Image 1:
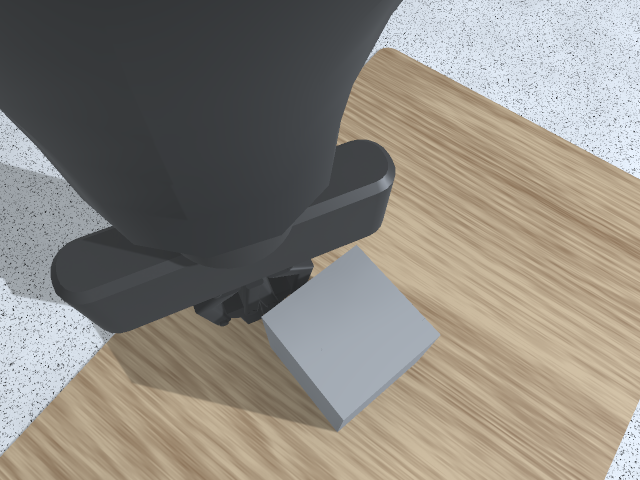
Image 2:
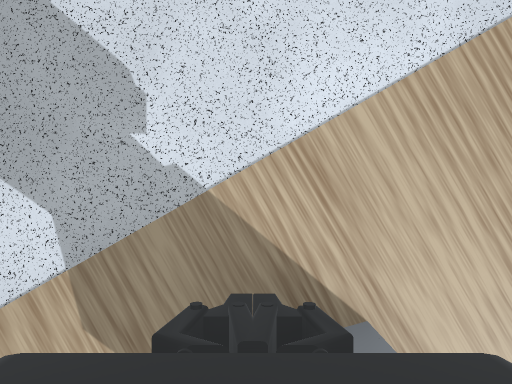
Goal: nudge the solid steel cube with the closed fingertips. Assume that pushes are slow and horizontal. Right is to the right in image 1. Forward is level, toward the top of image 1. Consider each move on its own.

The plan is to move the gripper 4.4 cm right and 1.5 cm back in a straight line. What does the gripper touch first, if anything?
The solid steel cube

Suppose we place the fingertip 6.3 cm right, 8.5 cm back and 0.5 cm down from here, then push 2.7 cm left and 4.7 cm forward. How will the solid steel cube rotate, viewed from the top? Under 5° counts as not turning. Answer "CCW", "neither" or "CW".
CW

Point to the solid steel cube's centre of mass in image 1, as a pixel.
(346, 341)

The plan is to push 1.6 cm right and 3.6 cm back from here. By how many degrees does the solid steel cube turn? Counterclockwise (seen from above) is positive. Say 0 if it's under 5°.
18

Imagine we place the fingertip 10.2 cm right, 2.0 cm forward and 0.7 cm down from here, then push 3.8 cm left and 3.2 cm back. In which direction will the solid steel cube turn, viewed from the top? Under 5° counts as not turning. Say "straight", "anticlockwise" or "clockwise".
straight

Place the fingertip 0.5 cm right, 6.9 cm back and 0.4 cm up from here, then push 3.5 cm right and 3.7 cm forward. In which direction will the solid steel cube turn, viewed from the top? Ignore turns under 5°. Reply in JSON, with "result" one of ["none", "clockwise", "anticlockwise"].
{"result": "none"}
